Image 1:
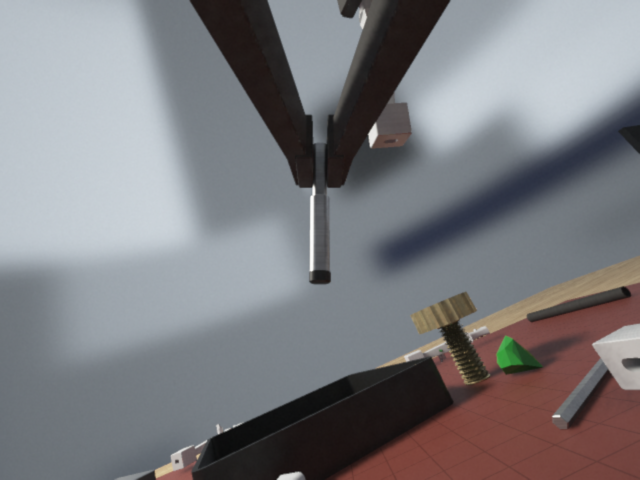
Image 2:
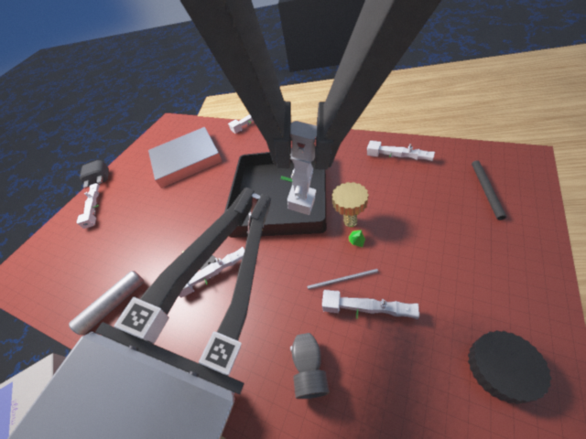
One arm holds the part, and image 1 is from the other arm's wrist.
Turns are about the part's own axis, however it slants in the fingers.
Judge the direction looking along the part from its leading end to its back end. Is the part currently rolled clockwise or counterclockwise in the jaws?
Counterclockwise
